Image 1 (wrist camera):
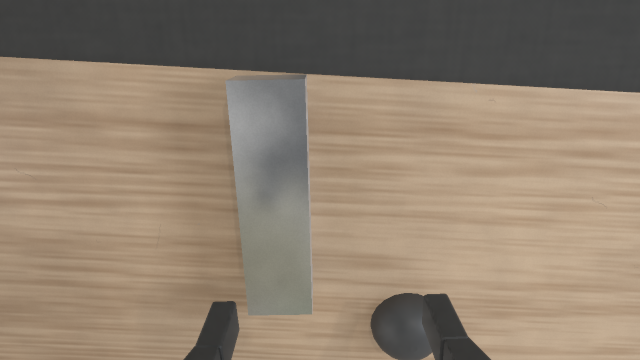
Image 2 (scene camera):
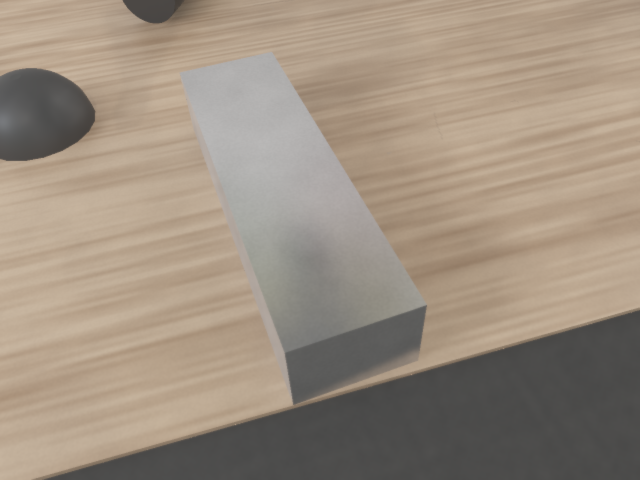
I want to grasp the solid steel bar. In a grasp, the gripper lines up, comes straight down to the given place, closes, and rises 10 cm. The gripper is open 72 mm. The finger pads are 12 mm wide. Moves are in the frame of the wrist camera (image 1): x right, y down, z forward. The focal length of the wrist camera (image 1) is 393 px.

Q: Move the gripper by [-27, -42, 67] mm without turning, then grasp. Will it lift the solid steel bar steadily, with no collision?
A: Yes.
